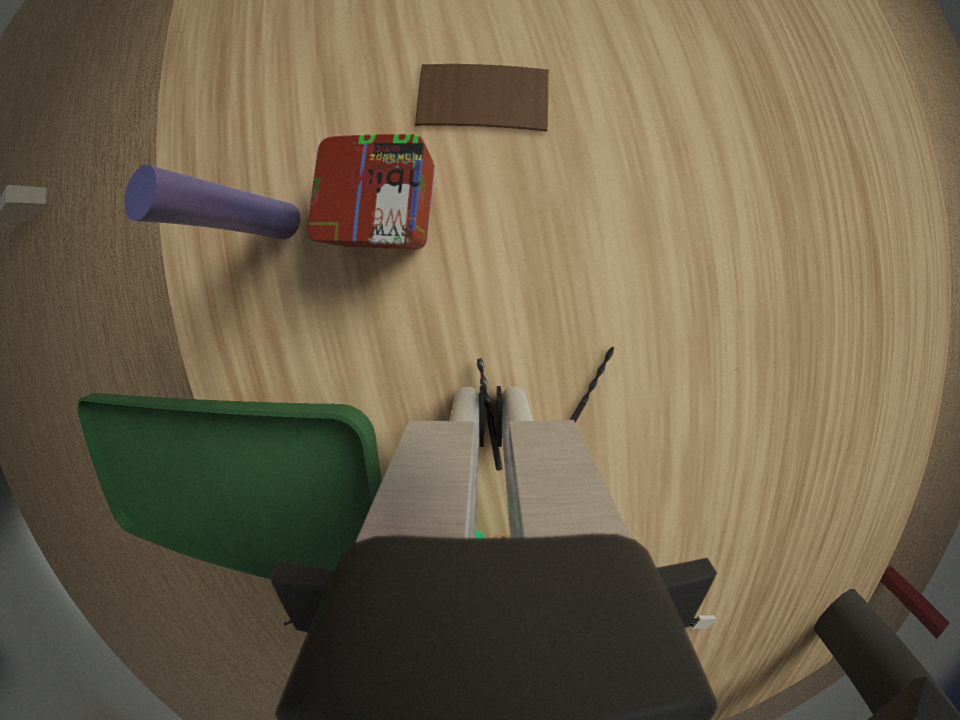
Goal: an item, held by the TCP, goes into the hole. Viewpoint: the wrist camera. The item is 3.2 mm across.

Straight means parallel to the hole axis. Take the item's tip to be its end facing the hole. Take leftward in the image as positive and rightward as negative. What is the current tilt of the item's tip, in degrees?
-8°
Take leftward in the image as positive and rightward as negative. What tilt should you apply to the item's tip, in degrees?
8°
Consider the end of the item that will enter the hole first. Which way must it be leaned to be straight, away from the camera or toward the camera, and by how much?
Away from the camera, 11°
